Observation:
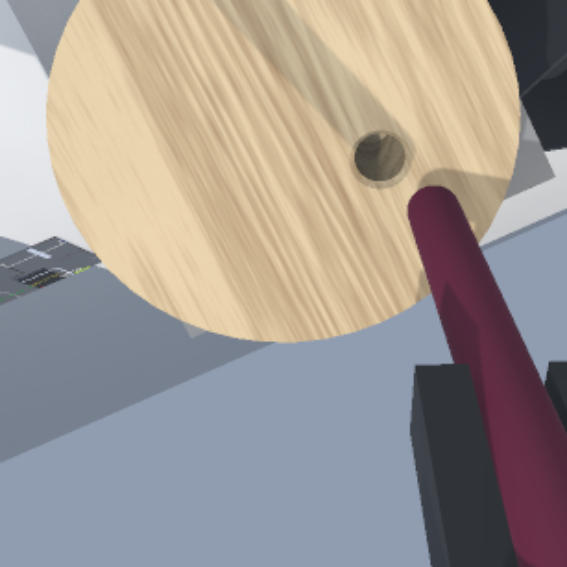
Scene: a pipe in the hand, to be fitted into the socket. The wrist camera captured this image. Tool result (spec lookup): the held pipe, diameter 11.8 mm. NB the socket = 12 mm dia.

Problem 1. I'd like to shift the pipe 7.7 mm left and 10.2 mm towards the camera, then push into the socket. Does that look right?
Yes. It's already straight, so go ahead.
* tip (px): (433, 210)
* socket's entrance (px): (380, 159)
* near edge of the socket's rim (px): (372, 136)
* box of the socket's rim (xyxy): [355, 135, 406, 184]
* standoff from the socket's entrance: 9.6 mm
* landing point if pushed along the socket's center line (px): (425, 188)
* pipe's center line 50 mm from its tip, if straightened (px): (500, 383)
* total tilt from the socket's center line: 0.0°
